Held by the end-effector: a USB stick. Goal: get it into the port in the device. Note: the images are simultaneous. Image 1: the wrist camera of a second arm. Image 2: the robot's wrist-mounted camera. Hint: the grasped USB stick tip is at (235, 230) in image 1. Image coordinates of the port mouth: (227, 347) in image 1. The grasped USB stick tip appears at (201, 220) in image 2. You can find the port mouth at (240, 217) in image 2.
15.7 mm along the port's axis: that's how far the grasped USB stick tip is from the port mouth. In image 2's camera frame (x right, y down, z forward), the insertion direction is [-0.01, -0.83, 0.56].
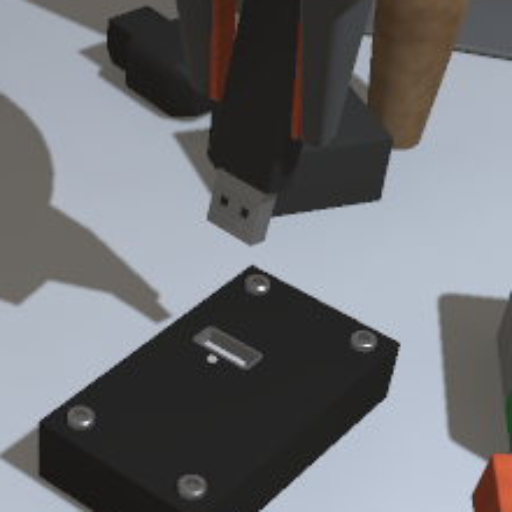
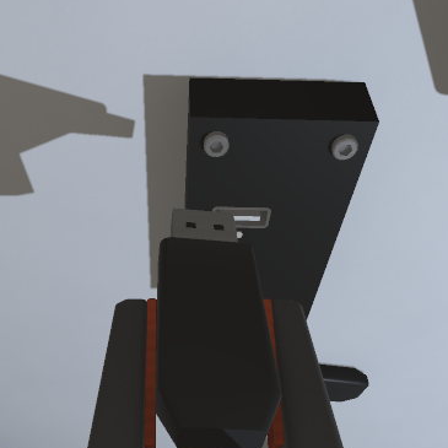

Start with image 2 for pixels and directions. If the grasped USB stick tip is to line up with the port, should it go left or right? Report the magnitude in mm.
right, 8.3 mm
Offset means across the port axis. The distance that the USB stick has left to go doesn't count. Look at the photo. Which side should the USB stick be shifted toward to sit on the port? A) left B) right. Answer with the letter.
B
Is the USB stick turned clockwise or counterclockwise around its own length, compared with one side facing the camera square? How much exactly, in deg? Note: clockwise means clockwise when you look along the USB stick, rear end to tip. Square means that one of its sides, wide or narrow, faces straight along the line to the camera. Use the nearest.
clockwise, 12°
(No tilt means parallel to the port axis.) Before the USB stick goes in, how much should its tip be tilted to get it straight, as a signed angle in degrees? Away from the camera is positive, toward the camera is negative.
-10°
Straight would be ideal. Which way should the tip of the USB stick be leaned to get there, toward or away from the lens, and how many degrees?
Toward the lens, 10°
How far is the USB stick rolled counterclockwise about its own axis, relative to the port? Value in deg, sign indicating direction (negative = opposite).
-5
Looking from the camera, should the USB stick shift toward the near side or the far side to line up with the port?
Far side
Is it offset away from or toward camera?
Toward
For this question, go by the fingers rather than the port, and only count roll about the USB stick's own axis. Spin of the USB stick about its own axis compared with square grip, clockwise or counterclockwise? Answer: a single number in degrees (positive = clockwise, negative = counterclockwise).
5
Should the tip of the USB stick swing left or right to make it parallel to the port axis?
right
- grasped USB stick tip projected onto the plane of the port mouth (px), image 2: (199, 169)
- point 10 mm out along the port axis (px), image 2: (243, 248)
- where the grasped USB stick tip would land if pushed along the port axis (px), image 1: (226, 295)
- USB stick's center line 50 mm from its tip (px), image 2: (219, 428)
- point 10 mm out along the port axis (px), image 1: (233, 307)
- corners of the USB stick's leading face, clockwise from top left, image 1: (205, 220), (220, 214), (265, 241), (250, 247)
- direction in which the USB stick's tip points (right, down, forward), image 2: [-0.03, -0.72, 0.70]
